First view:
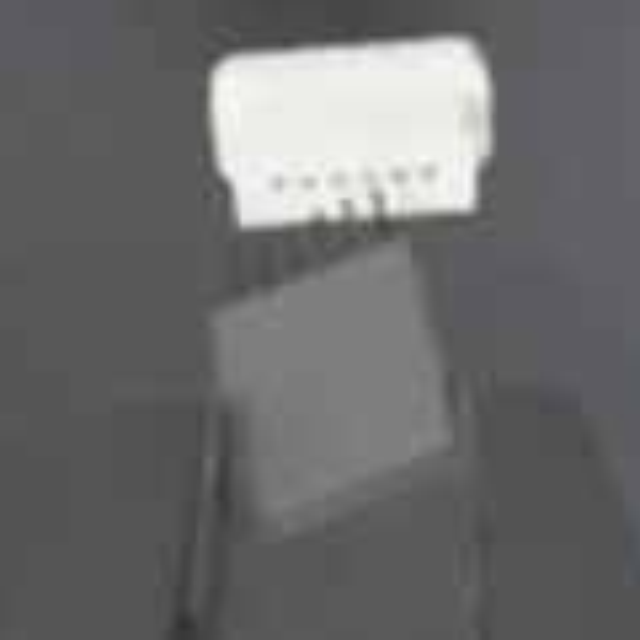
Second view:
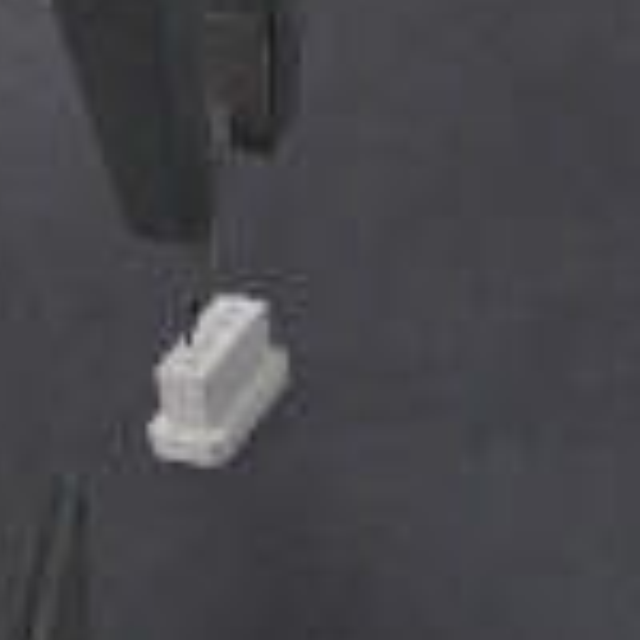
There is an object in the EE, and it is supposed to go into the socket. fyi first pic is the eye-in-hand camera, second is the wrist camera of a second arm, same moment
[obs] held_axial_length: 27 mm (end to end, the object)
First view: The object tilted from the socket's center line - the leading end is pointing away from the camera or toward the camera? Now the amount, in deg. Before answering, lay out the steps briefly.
If it were straight, the object would be seen about 35° from end-on
It's seen about 44° from end-on
Its back end leans 44 - 35 = 9° away from the camera, so its leading end points toward the camera
Final answer: Toward, 9°
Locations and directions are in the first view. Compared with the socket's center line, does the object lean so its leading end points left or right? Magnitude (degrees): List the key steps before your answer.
Leading end at (303, 218)
20 mm back along its center line: (338, 412)
If it were straight, that would be at (303, 383)
The difference has a component of 34.4 px right
At about 13.98 px/mm, that's 34.4 / 13.98 = 2.5 mm
Its back end leans asin(2.5 / 20) = 7° that way, so its leading end points left
Final answer: Left, 7°
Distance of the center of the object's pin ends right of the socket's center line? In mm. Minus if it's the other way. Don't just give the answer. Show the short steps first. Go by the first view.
Leading end at (303, 218), socket at (354, 180)
Gap along the axis ≈ 4.4 mm
Pushed straight in, it lands at (303, 187)
Its miss has a component of 51.0 px left
Scale that way ≈ 12.03 px/mm
Offset = 51.0 / 12.03 = 4.2 mm
Final answer: -4.2
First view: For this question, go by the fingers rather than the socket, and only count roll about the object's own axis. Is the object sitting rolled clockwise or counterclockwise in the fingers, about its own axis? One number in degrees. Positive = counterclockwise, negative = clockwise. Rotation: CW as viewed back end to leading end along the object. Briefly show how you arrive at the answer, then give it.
Across its leading end, its midline runs from (227, 248) to (380, 187)
Square in the fingers, that would run from (221, 231) to (385, 205)
So it's rolled about 17° counterclockwise
Final answer: +17
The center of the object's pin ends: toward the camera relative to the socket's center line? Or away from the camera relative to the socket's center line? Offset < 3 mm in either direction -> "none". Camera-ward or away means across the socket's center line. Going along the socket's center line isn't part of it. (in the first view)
none
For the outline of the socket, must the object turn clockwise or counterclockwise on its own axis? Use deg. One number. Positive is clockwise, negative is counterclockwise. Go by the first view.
+18
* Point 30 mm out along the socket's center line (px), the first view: (364, 431)
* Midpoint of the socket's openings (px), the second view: (212, 335)
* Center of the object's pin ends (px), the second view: (196, 324)
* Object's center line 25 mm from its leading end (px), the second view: (210, 148)
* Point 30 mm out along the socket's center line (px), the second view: (184, 132)
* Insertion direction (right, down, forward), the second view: [0.10, 0.86, 0.50]
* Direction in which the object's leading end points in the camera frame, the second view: [-0.09, 0.88, 0.46]
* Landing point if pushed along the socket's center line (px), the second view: (200, 352)
